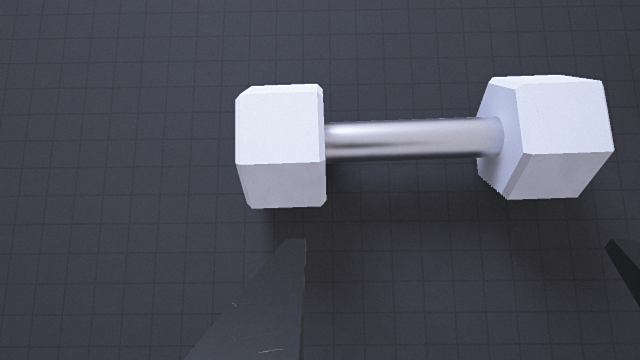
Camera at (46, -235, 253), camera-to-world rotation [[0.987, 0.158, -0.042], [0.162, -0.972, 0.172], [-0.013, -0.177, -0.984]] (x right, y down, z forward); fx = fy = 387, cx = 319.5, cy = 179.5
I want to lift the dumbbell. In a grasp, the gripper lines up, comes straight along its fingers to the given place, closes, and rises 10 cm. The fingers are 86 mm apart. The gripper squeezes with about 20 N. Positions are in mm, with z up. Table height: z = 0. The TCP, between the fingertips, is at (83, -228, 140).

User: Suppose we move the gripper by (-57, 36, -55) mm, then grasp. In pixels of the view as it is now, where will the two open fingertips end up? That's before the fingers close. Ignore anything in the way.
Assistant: (200, 143) and (392, 143)

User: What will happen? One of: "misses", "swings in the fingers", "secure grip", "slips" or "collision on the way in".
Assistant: misses

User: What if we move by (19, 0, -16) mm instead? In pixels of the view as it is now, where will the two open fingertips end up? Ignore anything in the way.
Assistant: (366, 253) and (633, 253)

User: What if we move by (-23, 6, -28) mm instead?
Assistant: (249, 216) and (486, 216)
